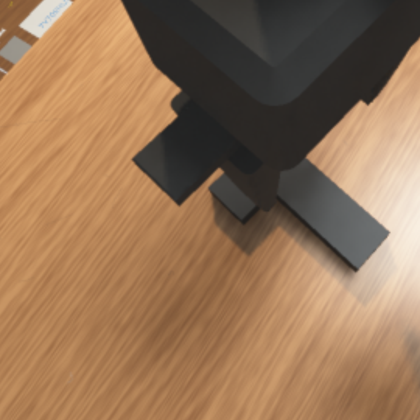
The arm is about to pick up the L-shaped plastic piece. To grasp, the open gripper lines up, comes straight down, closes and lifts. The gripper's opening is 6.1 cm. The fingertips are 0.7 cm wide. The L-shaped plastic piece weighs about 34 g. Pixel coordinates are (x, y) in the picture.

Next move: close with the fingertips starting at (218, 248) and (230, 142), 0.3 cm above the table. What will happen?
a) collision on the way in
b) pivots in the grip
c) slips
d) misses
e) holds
c
